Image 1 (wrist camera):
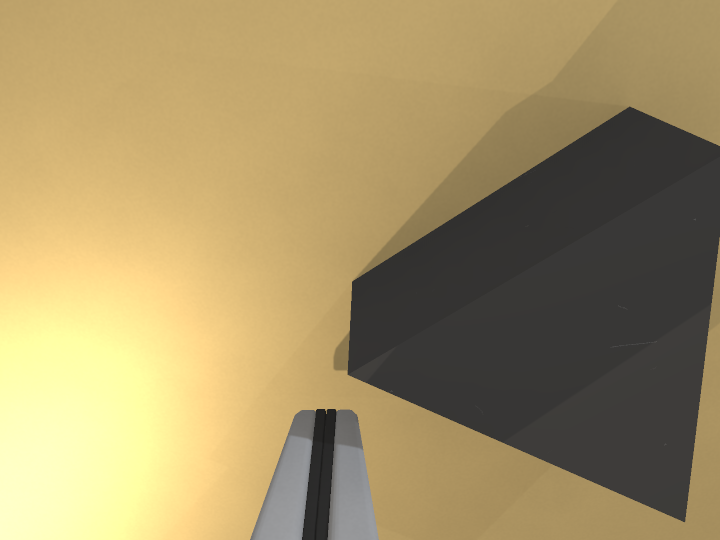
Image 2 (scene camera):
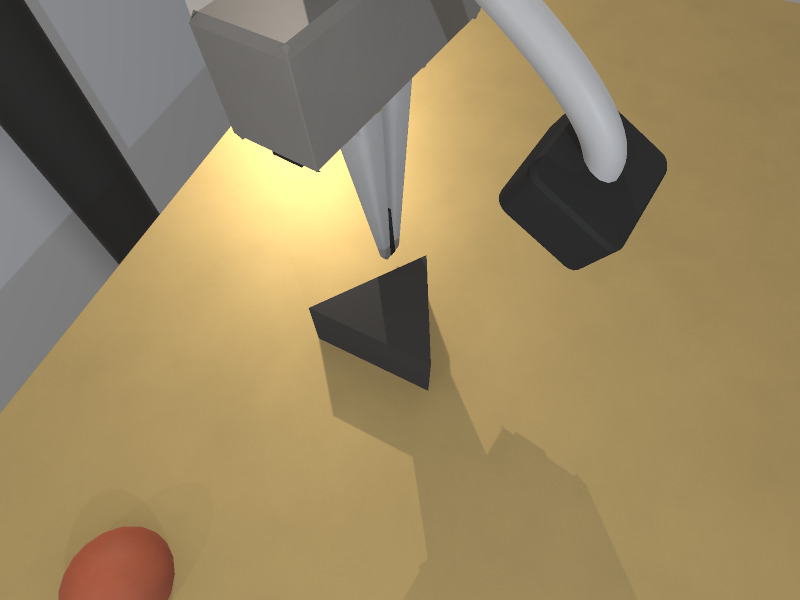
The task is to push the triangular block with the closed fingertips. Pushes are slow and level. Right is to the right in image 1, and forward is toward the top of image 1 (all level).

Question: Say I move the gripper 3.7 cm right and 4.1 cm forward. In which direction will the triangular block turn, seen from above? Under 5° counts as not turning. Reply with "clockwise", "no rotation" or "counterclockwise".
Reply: clockwise

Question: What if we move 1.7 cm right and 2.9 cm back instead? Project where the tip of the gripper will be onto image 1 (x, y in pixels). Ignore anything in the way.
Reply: (397, 512)
